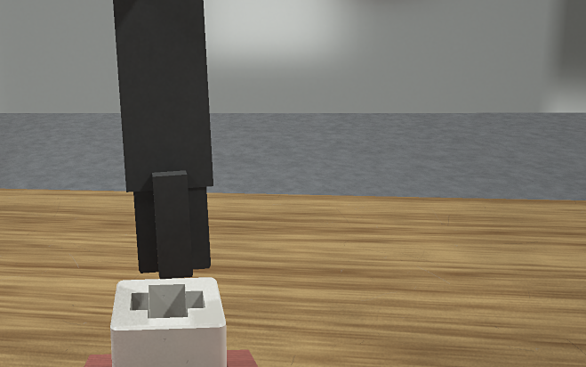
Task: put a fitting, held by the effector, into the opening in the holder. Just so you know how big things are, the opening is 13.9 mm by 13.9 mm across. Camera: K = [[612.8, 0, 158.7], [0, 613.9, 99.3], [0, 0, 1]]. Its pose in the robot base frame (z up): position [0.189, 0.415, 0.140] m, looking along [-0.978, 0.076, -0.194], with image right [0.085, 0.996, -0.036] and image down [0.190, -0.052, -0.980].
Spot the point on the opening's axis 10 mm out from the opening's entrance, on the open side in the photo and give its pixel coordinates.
x=165, y=249

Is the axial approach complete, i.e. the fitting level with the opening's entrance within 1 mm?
No

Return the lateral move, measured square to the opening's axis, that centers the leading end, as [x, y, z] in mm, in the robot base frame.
[-8.9, -0.7, -0.6]

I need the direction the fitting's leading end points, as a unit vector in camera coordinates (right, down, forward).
[0.06, 0.99, 0.10]

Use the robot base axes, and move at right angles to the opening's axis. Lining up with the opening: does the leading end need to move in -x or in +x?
-x

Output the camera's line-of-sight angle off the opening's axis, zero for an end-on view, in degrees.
65

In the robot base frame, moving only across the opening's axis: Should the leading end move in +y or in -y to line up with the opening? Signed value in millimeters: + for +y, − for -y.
-0.7

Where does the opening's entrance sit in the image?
x=167, y=300

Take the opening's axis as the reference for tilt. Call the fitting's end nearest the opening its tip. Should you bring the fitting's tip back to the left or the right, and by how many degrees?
The left, 2°

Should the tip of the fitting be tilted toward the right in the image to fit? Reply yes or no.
no

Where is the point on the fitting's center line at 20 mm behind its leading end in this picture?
x=167, y=151

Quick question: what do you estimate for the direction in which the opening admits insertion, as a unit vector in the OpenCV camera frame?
[0.03, 0.99, 0.13]

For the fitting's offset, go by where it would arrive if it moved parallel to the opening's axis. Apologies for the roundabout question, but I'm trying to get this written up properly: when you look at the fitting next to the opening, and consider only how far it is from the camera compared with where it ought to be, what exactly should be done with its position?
Move it farther from the camera

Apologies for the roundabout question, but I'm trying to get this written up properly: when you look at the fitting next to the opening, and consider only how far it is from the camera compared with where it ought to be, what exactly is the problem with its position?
It's too close to the camera

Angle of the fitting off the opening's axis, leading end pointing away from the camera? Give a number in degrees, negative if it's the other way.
-1

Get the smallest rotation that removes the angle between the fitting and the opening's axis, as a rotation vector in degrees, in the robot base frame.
[-2, 1, 0]

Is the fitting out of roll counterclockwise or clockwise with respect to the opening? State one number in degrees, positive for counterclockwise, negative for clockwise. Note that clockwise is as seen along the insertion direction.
2

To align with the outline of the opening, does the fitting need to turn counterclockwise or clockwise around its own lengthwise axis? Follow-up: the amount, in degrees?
2 degrees clockwise

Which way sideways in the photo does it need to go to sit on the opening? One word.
left

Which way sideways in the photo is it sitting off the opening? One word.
right

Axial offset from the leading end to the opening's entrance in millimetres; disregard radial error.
10.5 mm

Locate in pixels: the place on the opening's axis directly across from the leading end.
x=165, y=246

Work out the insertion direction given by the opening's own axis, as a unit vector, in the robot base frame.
[0.07, -0.01, -1.00]

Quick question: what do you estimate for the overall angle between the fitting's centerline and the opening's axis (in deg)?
2
